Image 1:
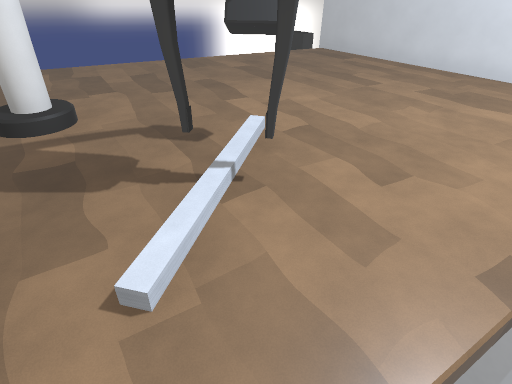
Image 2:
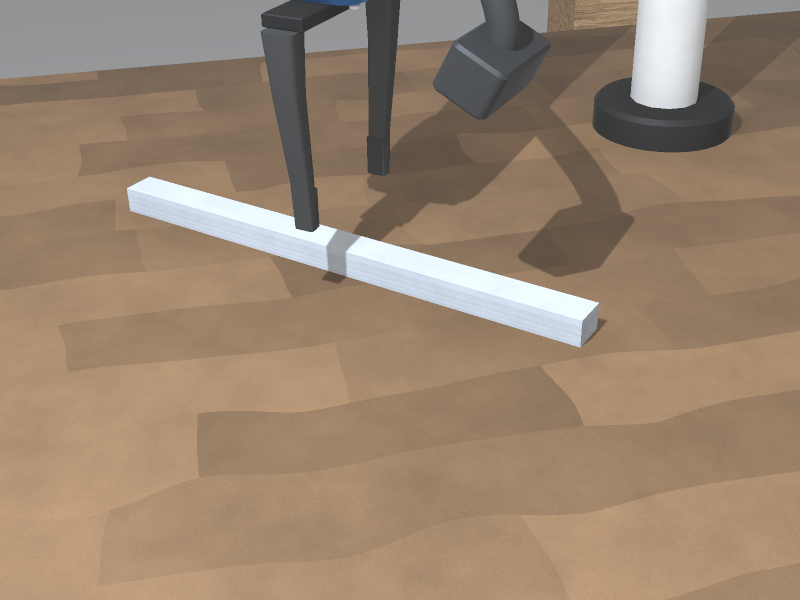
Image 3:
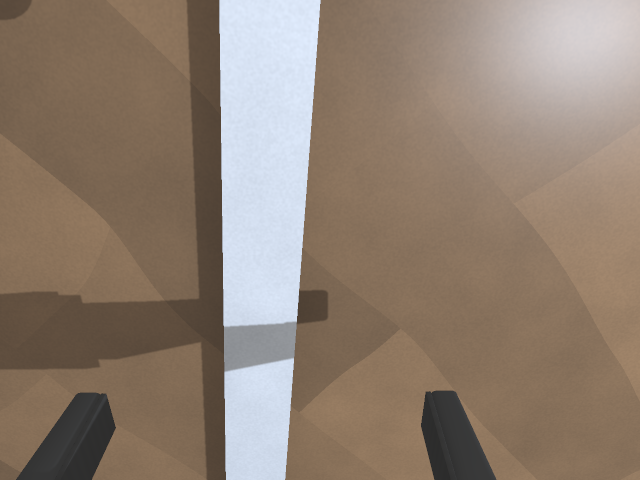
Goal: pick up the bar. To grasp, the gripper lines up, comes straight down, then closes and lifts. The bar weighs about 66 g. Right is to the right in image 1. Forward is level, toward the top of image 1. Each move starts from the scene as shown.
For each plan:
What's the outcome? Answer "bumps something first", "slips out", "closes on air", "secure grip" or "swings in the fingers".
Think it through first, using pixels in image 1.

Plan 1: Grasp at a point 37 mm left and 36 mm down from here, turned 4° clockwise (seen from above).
Open fingertips: (155, 166) and (222, 175)
Their height above the table: 5 mm
Way in: a finger hits the bar at (224, 163).
Answer: bumps something first

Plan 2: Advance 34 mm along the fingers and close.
Open fingertips: (194, 166) and (264, 172)
Their height above the table: 7 mm
Way in: clear.
The fingers overlap it by 7 mm from their tips.
Width at the pads: 19 mm
Once gripped, the pads press on it about 5° from head-on.
Weight: about 66 g
Center of mass: (221, 172), 8 mm horizontally from the middle of where it's gripped
The pads can hold that.
Answer: secure grip

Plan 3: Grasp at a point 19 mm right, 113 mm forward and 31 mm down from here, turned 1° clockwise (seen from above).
Open fingertips: (226, 121) and (278, 125)
Their height above the table: 10 mm
Way in: clear.
The fingers overlap it by 5 mm from their tips.
Width at the pads: 18 mm
Once gripped, the pads press on it head-on.
Weight: about 66 g
Center of mass: (221, 172), 123 mm horizontally from the middle of where it's gripped
The pads can hold that.
Answer: secure grip

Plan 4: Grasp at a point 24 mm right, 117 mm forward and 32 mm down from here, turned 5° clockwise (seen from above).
Open fingertips: (230, 120) and (281, 125)
Their height above the table: 9 mm
Way in: clear.
The fingers overlap it by 5 mm from their tips.
Width at the pads: 18 mm
Once gripped, the pads press on it head-on.
Weight: about 66 g
Center of mass: (221, 172), 128 mm horizontally from the middle of where it's gripped
The pads can hold that.
Answer: secure grip

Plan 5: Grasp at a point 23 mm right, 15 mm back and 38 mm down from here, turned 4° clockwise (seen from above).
Open fingertips: (219, 177) and (291, 186)
Their height above the table: 3 mm
Way in: a finger hits the bar at (216, 168).
Answer: bumps something first

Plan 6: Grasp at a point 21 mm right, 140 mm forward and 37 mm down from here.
Open fingertips: (229, 118) and (278, 122)
Their height above the table: 4 mm
Way in: clear.
Between the pads: nothing. They close 4 mm to the side of it.
Answer: closes on air

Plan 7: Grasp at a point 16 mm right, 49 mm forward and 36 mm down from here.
Open fingertips: (218, 146) and (279, 151)
Their height above the table: 5 mm
Way in: clear.
The fingers overlap it by 9 mm from their tips.
Width at the pads: 19 mm
Once gripped, the pads press on it about 5° from head-on.
Weight: about 66 g
Center of mass: (221, 172), 59 mm horizontally from the middle of where it's gripped
The pads can hold that.
Answer: secure grip

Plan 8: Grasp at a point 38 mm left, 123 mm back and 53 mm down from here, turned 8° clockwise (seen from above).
Open fingertips: (106, 280) and (200, 306)
Their height above the table: -12 mm
Way in: a finger hits the table at (202, 285).
Answer: bumps something first
